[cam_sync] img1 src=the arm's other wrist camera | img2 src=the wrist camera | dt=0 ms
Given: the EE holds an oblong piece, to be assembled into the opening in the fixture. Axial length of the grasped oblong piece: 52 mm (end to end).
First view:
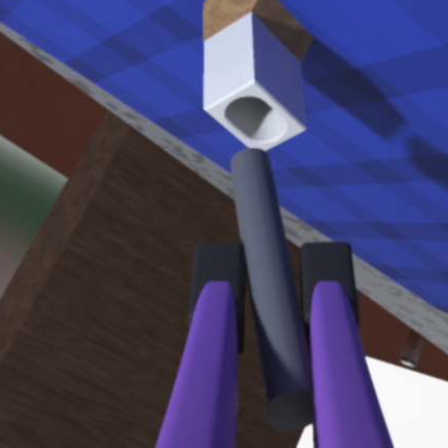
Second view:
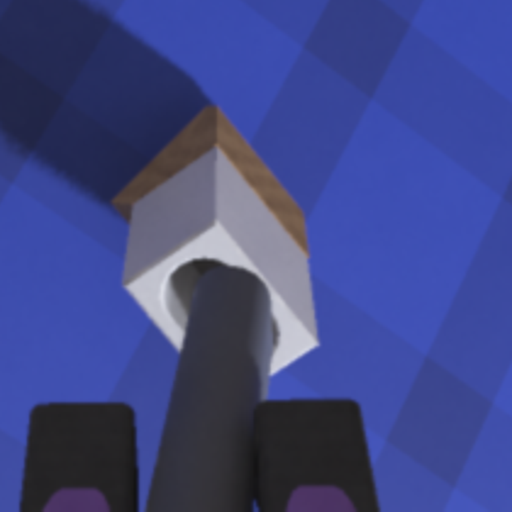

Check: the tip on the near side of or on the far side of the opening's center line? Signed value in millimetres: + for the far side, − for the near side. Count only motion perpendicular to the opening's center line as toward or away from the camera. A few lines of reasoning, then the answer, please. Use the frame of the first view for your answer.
The first view: tip at x=250, y=170, opening at x=256, y=120
The second view: tip at x=233, y=323, opening at x=219, y=315
Let g be the gap along the axis, d the offset away from the first view's camera, and s the offset to the right in the first view
s ≈ -1.5 mm
In the first view it looks 10.0 mm out along the axis: 0.72 g + 0.69 d = 10.0
In the second view it looks 0.7 mm out along the axis: 0.48 g - 0.88 d + 0.03 s = 0.7
Solving: g = 9.7 mm, d = 4.4 mm
=> 4.4

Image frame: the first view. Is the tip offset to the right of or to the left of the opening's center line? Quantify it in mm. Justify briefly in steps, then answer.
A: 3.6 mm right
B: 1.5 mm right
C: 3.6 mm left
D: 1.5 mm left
Tip at x=250, y=170, opening at x=256, y=120
Gap along the axis ≈ 9.7 mm
Pushed straight in, it lands at x=249, y=135
Its miss has a component of 7.1 px left
Scale that way ≈ 4.86 px/mm
Offset = 7.1 / 4.86 = 1.5 mm
=> D

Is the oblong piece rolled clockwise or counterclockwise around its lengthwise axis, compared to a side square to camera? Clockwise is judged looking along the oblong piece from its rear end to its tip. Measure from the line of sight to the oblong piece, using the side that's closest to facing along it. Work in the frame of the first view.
clockwise

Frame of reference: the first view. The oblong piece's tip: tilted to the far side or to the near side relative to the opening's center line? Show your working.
If it were straight, the oblong piece would be seen about 50° from end-on
It's seen about 47° from end-on
Its rear end leans 50 - 47 = 3° to the near side, so its tip points to the far side
=> far side

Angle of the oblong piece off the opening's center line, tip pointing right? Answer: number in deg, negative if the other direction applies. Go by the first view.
-6

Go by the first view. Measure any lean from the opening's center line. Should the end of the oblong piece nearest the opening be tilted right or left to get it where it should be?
right

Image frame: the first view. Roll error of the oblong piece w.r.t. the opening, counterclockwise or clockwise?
clockwise

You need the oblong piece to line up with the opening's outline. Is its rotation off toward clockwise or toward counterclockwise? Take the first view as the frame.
It's off toward clockwise.
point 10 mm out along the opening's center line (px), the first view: x=257, y=157
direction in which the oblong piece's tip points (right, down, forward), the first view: [-0.11, -0.72, 0.69]
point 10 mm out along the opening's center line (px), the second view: x=219, y=364
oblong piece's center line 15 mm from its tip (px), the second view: x=218, y=413
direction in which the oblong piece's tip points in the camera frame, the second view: [0.19, -0.28, 0.94]
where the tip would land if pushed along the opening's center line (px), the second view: x=232, y=278
